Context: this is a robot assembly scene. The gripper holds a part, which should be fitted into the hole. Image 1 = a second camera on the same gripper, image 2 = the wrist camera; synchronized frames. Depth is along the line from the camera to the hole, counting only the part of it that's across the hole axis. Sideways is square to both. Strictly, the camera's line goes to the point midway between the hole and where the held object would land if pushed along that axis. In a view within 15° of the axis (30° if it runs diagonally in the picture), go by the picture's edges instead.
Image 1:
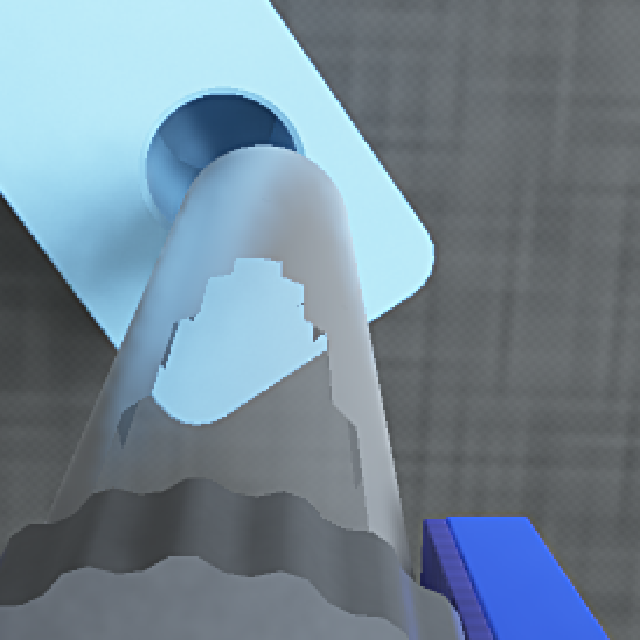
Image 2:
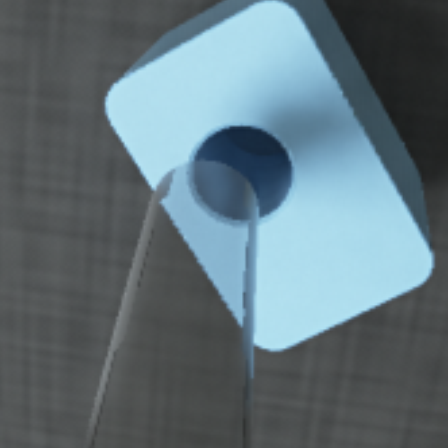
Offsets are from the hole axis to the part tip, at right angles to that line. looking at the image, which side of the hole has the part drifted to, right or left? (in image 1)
right
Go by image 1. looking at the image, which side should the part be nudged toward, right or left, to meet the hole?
left
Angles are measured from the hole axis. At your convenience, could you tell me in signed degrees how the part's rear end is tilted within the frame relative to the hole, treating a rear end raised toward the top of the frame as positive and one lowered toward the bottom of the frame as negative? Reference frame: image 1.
+2°
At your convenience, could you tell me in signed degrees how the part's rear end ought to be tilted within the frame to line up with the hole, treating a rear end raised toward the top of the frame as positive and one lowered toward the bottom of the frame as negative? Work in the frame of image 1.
-2°
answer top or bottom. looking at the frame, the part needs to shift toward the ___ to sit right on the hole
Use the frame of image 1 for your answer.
top
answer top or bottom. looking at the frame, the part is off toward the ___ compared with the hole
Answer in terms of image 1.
bottom
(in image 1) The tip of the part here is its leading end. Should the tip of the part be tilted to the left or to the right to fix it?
The tip should be tilted to the left.
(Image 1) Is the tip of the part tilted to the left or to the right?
The tip is tilted to the right.
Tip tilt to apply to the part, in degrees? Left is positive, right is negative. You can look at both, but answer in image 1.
+5°
